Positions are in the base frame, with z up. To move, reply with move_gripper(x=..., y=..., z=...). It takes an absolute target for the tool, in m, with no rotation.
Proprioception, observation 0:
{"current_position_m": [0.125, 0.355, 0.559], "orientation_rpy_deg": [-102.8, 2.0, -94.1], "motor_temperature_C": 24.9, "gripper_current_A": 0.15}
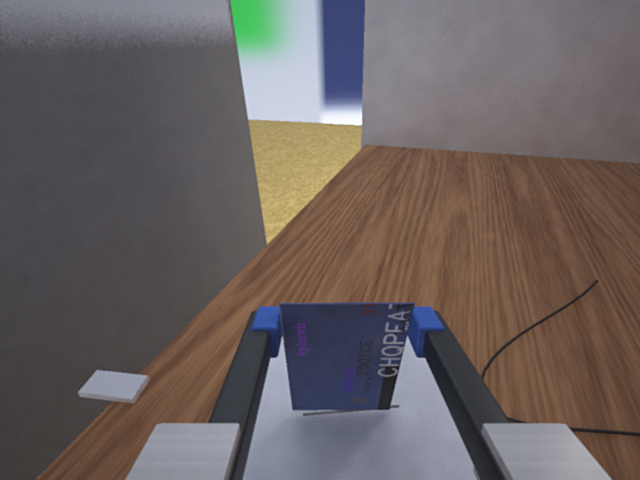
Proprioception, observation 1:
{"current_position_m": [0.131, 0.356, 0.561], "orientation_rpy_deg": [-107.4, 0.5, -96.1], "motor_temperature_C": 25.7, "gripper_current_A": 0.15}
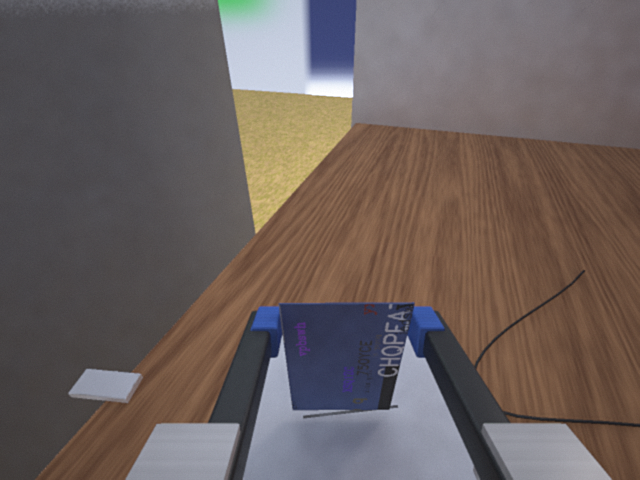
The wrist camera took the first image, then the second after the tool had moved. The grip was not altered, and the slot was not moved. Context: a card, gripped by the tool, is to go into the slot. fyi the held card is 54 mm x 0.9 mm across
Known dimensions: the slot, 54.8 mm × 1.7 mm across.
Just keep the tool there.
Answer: move_gripper(x=0.131, y=0.356, z=0.561)

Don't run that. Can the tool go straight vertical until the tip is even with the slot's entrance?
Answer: move_gripper(x=0.131, y=0.356, z=0.556)

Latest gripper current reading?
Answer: 0.15 A
